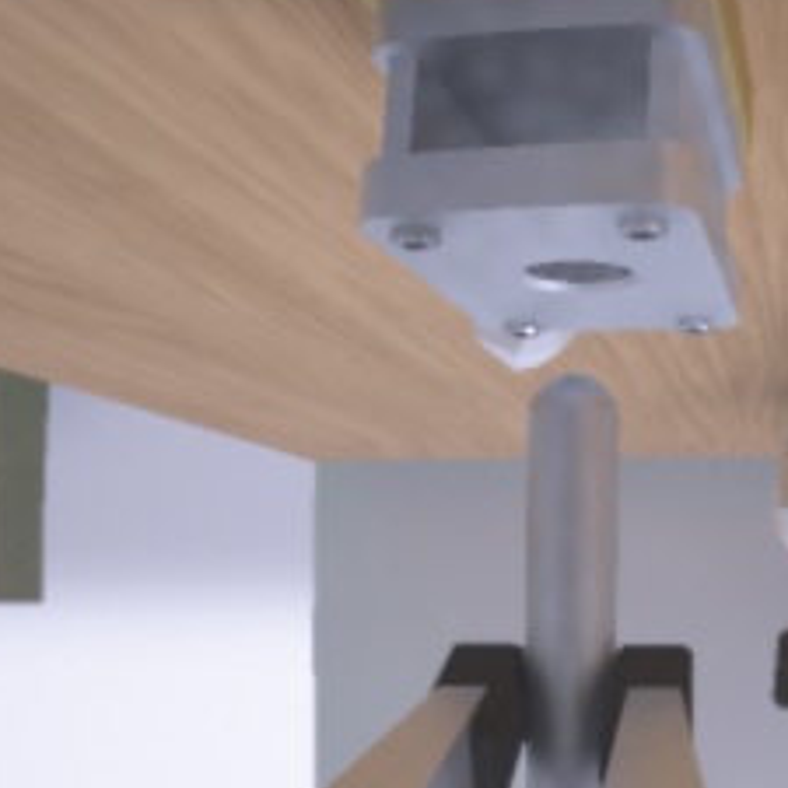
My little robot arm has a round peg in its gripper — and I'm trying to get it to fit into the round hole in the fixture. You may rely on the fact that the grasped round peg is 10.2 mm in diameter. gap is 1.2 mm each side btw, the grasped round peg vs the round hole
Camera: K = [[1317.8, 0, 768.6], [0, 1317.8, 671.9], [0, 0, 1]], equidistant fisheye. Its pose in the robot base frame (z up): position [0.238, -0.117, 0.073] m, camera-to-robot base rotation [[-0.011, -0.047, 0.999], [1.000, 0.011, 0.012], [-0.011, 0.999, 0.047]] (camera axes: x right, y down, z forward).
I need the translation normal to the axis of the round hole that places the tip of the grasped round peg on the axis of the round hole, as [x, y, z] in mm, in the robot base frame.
[0.1, 0.1, 0.0]
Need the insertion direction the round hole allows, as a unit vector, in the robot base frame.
[0.00, 0.00, -1.00]
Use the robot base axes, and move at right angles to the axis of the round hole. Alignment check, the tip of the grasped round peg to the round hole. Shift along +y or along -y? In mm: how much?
+y, 0.1 mm
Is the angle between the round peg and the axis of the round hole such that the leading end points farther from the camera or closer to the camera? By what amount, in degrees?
0 degrees
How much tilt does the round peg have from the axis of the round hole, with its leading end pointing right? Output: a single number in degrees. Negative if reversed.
0
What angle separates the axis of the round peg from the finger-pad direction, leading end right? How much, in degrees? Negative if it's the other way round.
0
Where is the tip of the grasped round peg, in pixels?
[574, 374]
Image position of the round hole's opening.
[578, 277]
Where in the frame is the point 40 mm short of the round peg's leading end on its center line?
[570, 734]
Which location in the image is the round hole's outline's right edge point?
[633, 278]
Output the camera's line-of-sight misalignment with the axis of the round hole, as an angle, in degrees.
76 degrees
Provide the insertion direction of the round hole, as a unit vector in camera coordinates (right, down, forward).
[0.01, -1.00, -0.05]
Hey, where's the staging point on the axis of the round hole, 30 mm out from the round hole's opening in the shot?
[571, 542]
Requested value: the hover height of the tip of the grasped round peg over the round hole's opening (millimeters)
11.3 mm
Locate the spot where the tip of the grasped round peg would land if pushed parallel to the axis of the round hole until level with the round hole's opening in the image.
[577, 277]
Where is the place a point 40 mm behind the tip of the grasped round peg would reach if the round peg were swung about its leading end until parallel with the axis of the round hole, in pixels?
[569, 734]
